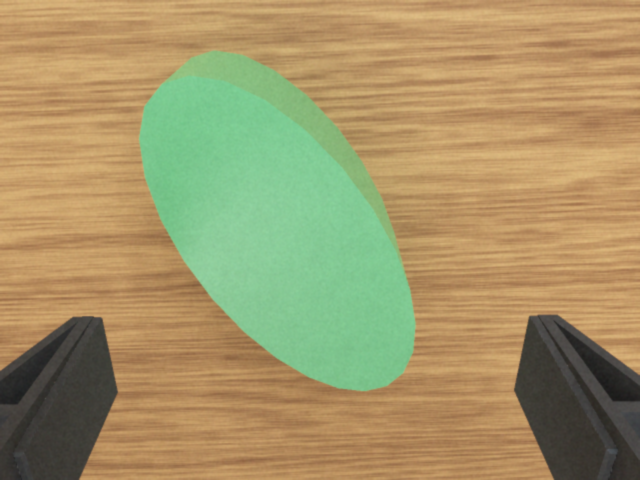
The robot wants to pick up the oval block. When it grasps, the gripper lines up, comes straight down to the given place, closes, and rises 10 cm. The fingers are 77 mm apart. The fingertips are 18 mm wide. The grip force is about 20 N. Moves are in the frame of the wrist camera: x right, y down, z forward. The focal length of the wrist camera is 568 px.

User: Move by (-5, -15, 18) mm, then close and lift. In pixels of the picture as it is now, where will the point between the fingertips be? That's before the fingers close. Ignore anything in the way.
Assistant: (295, 267)

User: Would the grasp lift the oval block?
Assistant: No

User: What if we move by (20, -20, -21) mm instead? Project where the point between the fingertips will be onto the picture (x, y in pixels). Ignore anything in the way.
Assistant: (450, 251)

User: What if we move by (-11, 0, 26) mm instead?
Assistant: (270, 332)

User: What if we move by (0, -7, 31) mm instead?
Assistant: (317, 300)
